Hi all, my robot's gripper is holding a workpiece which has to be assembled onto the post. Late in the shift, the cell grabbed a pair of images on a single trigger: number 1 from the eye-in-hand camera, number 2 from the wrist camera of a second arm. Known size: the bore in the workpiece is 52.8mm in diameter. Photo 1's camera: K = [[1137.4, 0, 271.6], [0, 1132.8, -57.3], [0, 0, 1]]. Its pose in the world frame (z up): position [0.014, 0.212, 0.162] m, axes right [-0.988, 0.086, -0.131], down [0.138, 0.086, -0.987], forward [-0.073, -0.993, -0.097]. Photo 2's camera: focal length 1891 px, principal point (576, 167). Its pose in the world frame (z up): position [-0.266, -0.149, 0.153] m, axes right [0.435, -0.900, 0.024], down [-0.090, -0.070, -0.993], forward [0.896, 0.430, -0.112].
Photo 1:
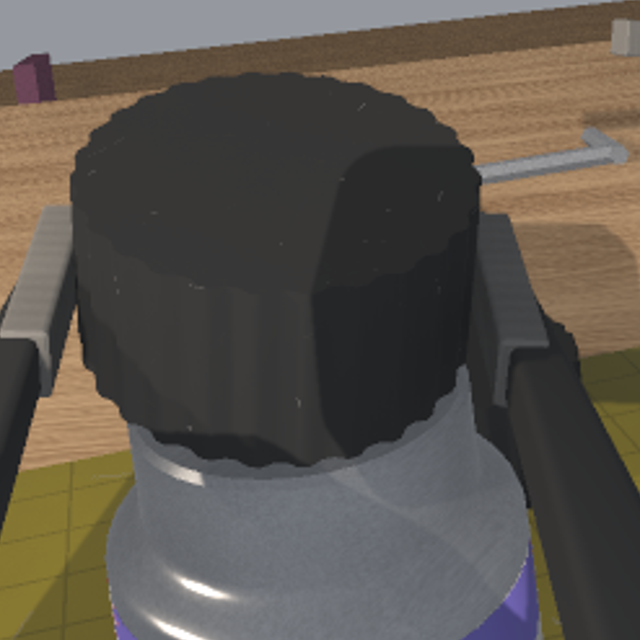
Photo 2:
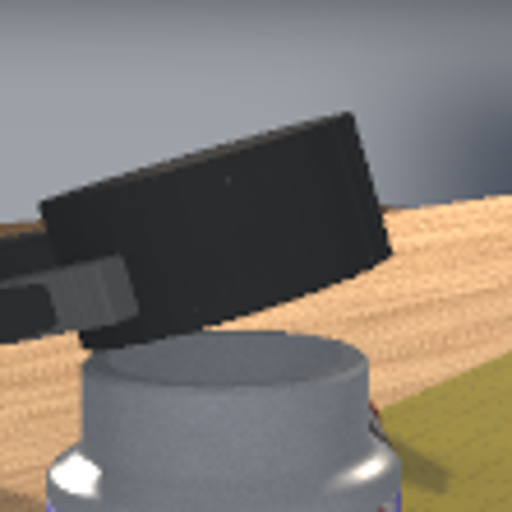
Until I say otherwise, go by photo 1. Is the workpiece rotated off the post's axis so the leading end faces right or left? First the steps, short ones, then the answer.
Leading end at (273, 317)
20 mm back along its center line: (275, 203)
If it were straight, that would be at (255, 188)
The difference has a component of 17.3 px right
At about 6.92 px/mm, that's 17.3 / 6.92 = 2.5 mm
Its tail end leans asin(2.5 / 20) = 7° that way, so its leading end points left
So: left
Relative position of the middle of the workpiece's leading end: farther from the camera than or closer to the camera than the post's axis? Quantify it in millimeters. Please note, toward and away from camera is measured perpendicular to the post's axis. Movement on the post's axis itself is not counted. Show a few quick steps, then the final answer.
Photo 1: leading end at (273, 317), post at (296, 384)
Photo 2: leading end at (240, 298), post at (227, 356)
Let g be the gap along the axis, d the offset away from photo 1's camera, and s the offset to the right in photo 1
s ≈ -2.1 mm
In photo 1 it looks 9.7 mm out along the axis: 0.89 g + 0.45 d = 9.7
In photo 2 it looks 2.3 mm across the axis (right is positive): 0.78 d - 0.62 s = 2.3
Solving: g = 10.3 mm, d = 1.3 mm
So: farther, 1.3 mm
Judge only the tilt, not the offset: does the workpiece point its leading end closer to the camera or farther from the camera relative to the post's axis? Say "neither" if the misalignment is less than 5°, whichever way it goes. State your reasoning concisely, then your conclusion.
If it were straight, the workpiece would be seen about 66° from end-on
It's seen about 51° from end-on
Its tail end leans 66 - 51 = 15° closer to the camera, so its leading end points farther from the camera
So: farther
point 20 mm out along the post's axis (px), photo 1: (279, 255)
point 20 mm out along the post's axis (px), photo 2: (227, 245)
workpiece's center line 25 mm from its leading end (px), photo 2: (199, 163)
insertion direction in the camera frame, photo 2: [-0.02, 0.99, 0.11]
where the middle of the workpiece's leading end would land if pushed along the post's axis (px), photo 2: (239, 355)
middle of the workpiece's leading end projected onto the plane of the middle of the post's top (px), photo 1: (282, 382)
